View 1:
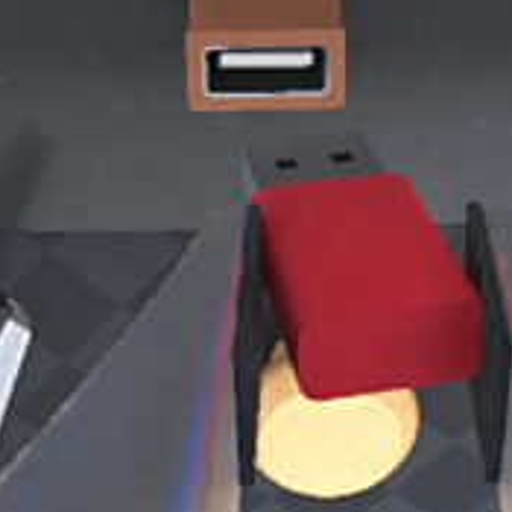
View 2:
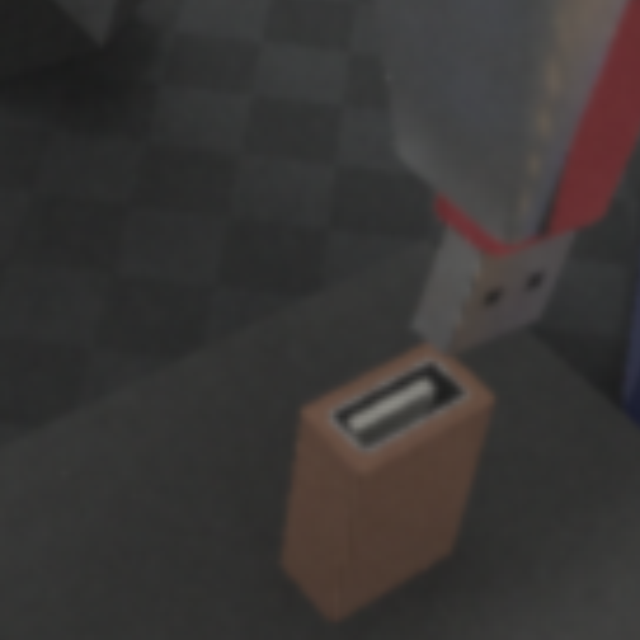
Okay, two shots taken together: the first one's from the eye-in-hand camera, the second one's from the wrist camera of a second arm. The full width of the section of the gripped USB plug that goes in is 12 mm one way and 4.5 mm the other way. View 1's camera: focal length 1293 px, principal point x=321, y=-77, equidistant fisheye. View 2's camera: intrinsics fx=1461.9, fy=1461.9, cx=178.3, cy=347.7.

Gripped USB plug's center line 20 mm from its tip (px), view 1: x=350, y=259
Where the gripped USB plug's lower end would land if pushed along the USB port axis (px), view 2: x=452, y=415
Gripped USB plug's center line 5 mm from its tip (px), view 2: x=492, y=279
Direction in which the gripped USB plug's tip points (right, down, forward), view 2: [-0.16, 0.74, 0.65]
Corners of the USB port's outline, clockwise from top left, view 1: x=205, y=49, x=325, y=47, x=325, y=91, x=206, y=94
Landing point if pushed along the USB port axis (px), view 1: x=297, y=102
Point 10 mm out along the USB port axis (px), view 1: x=267, y=111
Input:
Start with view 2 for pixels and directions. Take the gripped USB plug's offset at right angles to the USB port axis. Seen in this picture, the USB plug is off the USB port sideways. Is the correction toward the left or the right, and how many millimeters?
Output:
Toward the left, 5 mm
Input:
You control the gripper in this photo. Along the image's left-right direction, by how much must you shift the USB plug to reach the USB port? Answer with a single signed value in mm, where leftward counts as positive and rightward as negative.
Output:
+5 mm
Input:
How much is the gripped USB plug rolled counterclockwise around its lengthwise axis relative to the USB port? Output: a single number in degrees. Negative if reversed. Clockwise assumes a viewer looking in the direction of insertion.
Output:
+1
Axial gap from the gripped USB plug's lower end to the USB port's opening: 12 mm
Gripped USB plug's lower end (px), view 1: x=302, y=155
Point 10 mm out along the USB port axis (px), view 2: x=414, y=331
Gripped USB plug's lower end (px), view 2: x=475, y=323
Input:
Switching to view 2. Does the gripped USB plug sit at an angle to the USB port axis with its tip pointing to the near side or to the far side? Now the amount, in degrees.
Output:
8° to the near side
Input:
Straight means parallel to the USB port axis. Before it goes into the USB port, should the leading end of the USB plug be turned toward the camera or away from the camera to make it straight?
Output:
away
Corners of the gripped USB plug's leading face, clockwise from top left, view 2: x=409, y=328, x=504, y=290, x=540, y=320, x=444, y=360
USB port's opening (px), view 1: x=265, y=70
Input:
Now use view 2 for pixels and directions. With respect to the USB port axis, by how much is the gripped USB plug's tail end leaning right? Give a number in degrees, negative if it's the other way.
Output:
+6
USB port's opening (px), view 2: x=399, y=404
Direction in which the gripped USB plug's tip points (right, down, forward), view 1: [-0.22, -0.28, 0.94]
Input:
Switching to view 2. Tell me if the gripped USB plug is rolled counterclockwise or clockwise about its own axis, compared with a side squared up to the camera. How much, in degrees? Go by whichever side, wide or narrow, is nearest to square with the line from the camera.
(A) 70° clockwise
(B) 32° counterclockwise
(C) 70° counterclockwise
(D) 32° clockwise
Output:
D
